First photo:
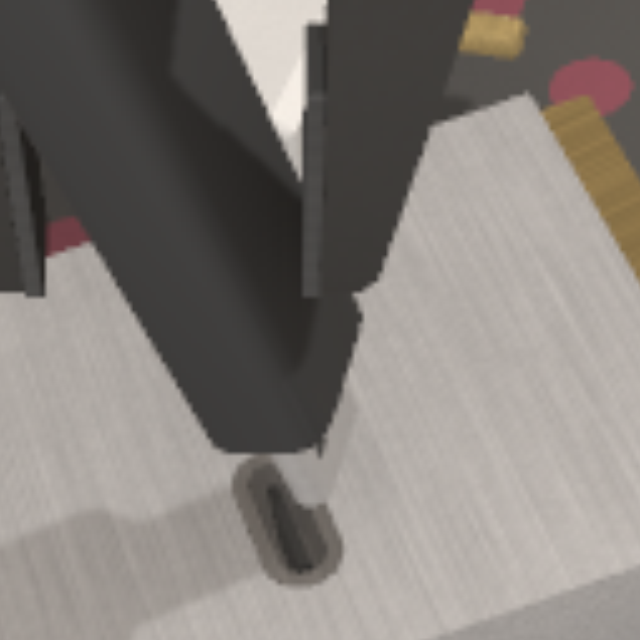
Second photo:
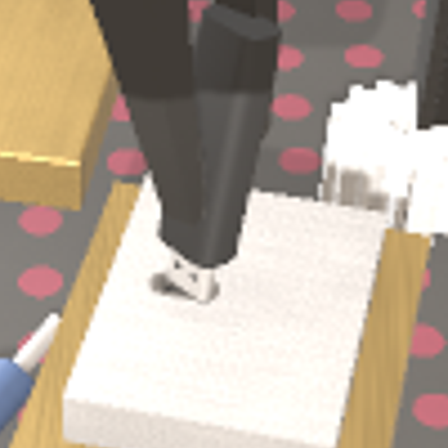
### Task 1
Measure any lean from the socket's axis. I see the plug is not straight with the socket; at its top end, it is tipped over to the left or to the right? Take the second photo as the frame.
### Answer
It is tipped to the right.
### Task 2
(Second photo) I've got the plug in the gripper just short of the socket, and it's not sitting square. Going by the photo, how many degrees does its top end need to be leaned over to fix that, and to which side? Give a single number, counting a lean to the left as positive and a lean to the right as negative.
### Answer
8°
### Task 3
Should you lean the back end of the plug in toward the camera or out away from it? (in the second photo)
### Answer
toward
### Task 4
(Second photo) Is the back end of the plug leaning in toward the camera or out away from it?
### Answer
away
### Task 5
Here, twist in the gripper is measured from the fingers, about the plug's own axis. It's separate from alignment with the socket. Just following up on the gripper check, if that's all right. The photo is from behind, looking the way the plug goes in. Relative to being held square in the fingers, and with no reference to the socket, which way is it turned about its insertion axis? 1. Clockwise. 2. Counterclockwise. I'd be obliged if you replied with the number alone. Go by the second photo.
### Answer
1
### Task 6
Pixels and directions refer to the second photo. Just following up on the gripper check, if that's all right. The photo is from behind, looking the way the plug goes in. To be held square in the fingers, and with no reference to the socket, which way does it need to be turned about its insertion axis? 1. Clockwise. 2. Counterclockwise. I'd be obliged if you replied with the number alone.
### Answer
2
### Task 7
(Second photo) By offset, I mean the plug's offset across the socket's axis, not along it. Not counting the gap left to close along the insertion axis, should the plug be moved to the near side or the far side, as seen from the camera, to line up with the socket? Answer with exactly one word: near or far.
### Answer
far
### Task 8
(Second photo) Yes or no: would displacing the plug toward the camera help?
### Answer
No
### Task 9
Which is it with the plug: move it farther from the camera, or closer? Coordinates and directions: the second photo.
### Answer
Move it farther from the camera, 3.6 mm.
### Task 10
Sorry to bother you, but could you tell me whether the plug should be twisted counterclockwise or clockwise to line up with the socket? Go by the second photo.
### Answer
Counterclockwise
